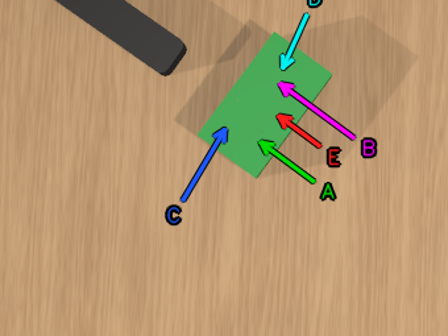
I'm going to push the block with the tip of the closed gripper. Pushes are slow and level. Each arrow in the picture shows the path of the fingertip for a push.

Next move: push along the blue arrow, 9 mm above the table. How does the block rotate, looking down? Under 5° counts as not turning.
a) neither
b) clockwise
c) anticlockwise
b
